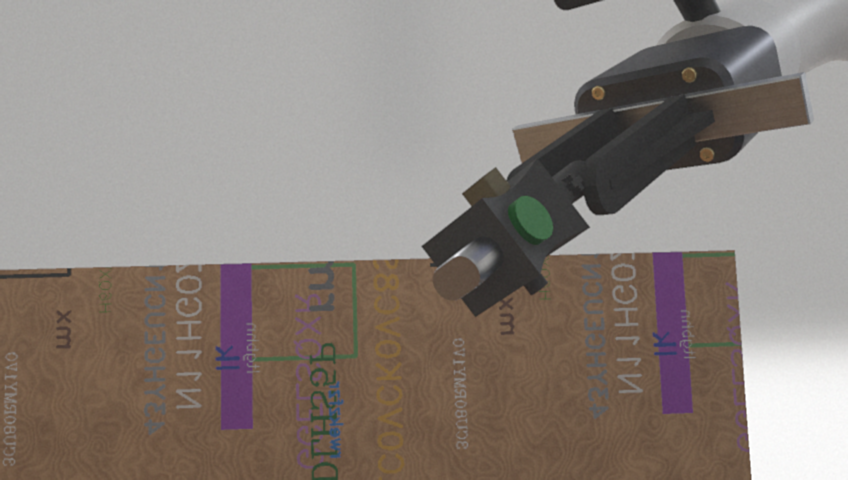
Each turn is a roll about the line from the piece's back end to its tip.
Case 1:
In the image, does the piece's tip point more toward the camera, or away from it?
Toward

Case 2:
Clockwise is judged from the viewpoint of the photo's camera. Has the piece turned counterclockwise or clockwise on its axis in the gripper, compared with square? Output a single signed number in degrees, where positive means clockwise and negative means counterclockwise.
-25
